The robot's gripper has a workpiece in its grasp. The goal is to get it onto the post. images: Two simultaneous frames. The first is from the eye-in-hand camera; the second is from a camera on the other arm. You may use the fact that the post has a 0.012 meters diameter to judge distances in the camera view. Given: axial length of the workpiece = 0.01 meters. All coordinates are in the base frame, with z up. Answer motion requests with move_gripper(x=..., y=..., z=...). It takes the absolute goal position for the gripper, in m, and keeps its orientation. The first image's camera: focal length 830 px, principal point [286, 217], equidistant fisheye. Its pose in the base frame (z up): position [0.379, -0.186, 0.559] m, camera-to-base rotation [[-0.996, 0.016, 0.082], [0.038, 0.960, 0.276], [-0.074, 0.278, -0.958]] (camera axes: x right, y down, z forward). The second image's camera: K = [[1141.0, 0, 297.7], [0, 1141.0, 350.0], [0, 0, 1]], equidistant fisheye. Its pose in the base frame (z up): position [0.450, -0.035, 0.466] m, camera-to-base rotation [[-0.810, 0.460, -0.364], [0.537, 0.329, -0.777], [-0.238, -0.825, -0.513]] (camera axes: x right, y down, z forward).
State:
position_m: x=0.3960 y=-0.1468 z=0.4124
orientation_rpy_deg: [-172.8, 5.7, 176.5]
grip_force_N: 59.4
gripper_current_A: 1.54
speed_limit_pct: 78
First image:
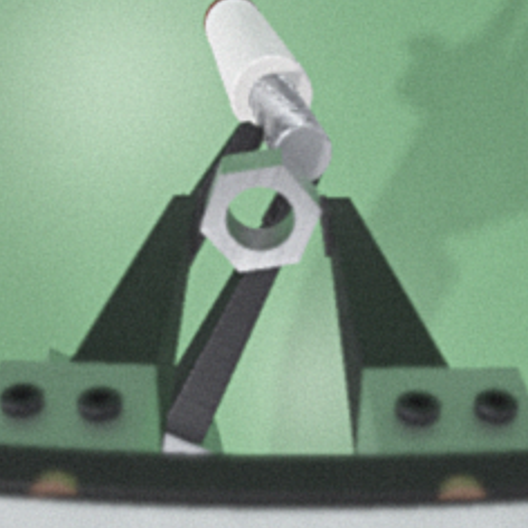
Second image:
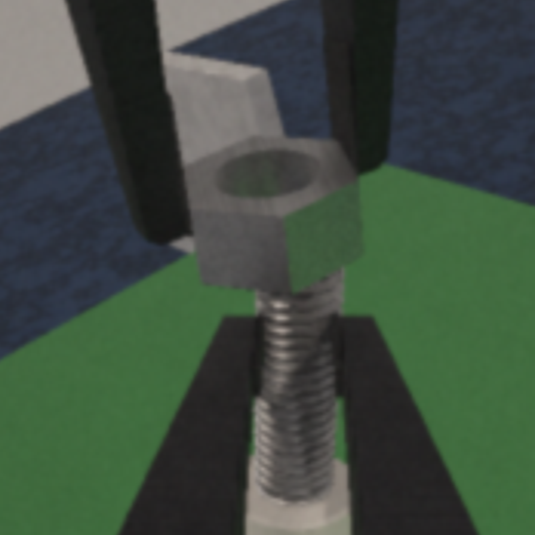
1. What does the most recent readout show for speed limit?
78%

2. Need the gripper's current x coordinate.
0.3960

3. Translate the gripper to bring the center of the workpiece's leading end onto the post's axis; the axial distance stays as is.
move_gripper(x=0.3874, y=-0.1543, z=0.4115)
